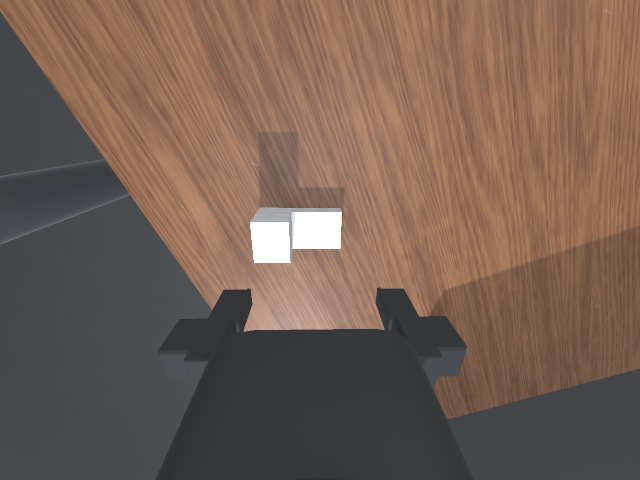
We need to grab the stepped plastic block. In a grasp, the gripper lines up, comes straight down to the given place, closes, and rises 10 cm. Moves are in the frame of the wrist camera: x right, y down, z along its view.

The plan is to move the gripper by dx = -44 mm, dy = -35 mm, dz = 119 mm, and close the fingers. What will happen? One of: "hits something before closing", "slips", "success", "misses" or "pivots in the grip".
success

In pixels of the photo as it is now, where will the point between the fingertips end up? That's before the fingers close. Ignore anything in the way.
[274, 237]

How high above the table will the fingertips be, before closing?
30 mm
